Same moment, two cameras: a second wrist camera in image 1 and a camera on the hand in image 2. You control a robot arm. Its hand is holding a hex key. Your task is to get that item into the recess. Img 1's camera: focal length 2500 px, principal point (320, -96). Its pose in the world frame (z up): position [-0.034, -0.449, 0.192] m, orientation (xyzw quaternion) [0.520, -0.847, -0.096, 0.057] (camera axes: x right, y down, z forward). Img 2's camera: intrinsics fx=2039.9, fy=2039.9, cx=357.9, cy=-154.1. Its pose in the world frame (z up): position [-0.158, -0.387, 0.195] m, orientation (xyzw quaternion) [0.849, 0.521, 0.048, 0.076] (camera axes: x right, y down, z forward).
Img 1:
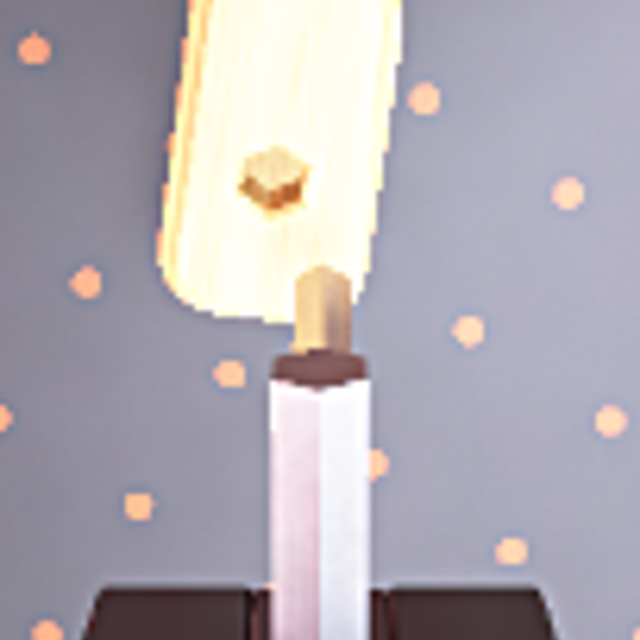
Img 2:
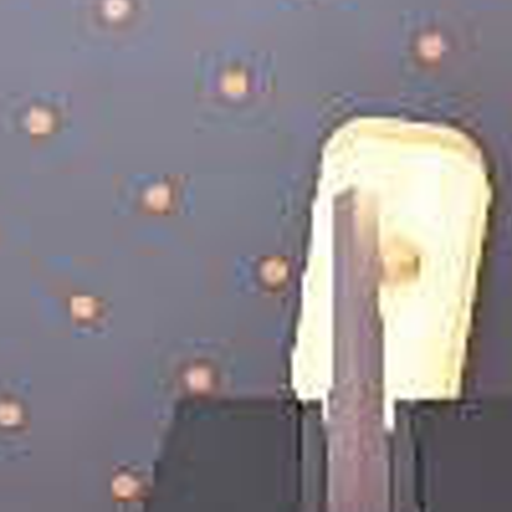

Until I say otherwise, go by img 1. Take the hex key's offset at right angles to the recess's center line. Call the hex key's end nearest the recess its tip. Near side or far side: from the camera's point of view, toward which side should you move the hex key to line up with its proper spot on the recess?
Near side
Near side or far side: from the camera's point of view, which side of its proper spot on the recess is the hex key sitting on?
Far side
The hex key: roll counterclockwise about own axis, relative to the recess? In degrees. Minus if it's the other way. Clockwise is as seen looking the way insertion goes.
8
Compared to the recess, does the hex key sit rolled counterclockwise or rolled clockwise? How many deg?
Counterclockwise, 8°
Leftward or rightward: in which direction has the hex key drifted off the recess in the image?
Rightward
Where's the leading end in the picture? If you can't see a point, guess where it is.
(322, 290)
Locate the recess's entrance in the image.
(272, 181)
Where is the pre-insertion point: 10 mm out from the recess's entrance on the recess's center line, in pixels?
(269, 226)
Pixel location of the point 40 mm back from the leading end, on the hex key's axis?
(321, 538)
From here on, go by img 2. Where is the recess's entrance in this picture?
(396, 264)
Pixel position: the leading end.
(356, 205)
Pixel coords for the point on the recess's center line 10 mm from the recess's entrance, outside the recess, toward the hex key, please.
(399, 305)
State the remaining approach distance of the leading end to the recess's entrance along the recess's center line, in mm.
3.9 mm
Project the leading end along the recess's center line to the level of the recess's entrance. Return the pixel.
(355, 191)
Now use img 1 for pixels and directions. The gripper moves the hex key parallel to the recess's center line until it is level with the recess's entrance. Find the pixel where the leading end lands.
(323, 272)
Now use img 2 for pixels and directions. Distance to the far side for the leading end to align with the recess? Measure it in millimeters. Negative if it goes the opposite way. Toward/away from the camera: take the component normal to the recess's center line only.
7.5
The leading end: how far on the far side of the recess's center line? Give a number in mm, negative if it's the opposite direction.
-7.5
